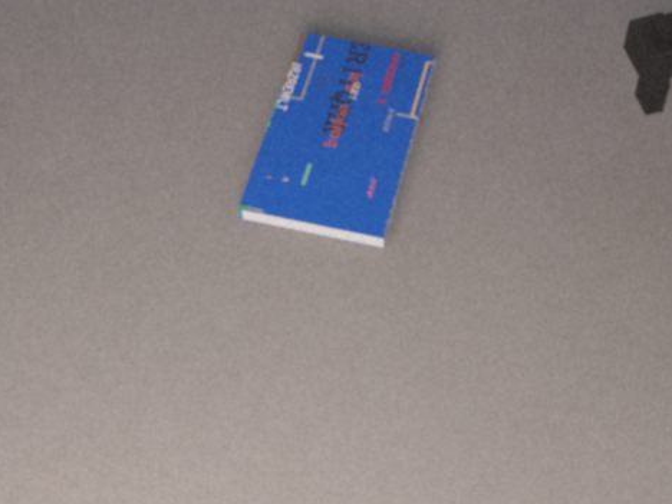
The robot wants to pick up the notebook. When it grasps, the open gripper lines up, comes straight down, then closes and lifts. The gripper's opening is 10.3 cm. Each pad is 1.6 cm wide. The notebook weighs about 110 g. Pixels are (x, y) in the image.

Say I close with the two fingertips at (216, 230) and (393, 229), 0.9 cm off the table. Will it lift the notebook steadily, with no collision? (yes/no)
no
